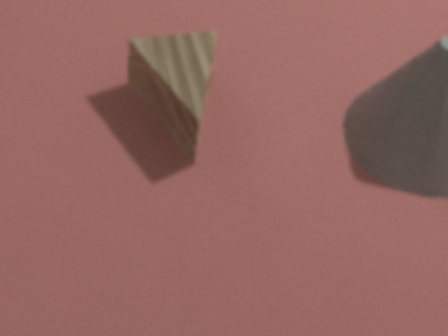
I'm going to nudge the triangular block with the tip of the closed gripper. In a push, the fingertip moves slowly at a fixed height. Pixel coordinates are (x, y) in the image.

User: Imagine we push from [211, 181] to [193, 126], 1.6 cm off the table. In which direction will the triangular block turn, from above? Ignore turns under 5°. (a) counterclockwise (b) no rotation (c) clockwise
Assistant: b
